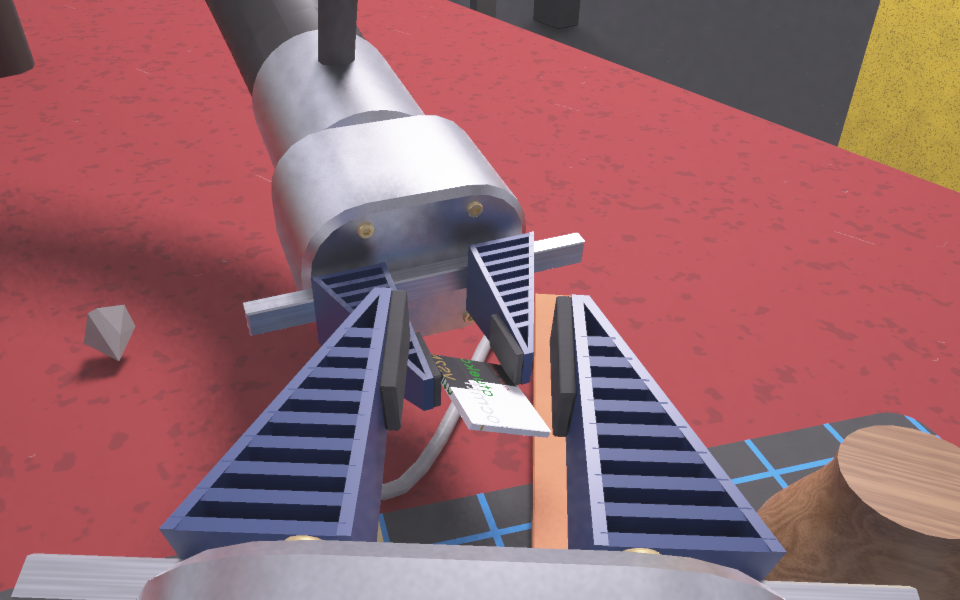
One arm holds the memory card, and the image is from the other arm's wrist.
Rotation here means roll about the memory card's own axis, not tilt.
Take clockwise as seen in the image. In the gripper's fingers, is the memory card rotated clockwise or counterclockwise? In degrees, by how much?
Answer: 25 degrees clockwise
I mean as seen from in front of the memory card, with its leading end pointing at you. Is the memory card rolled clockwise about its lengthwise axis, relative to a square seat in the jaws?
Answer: Yes
